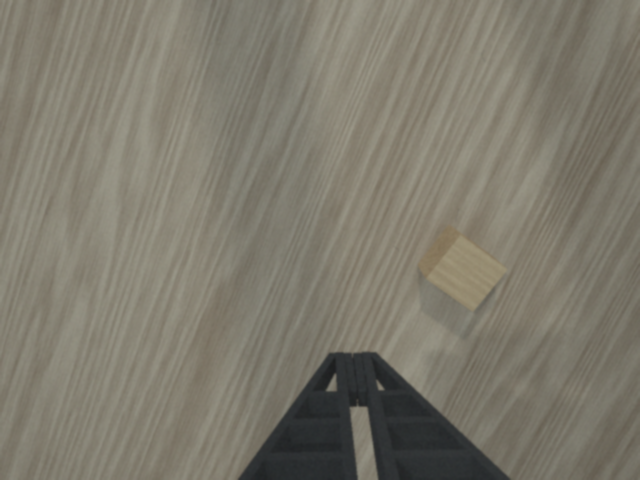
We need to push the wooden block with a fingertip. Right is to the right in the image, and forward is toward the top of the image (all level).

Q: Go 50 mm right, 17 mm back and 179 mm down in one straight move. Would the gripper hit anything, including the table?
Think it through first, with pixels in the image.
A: Path of the gripper's tip: (352, 360) to (420, 250)
Height above the table: 172 mm to -7 mm
After 160 mm, a finger hits the wooden block at (435, 267).
Answer: Yes.
